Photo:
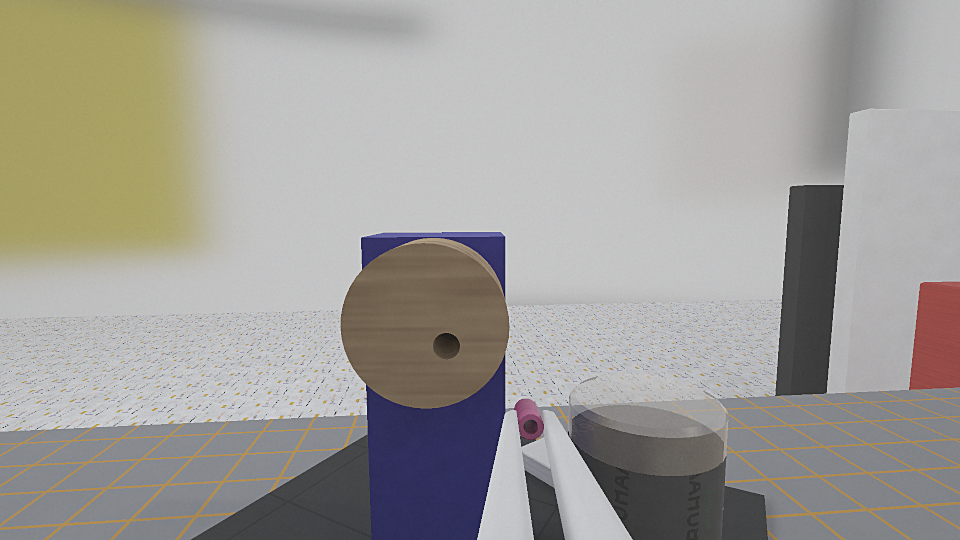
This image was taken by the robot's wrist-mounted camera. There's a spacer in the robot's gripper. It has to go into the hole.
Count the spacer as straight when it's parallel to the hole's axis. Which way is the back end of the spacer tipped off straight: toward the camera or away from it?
The back end is tipped toward the camera.

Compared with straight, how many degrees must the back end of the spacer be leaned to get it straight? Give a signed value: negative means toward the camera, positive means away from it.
+9°

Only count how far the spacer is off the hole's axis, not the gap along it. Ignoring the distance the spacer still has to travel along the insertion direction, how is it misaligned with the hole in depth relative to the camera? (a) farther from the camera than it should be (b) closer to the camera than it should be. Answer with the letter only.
a

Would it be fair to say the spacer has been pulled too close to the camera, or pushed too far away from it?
pushed

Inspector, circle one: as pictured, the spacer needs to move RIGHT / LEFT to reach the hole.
Left
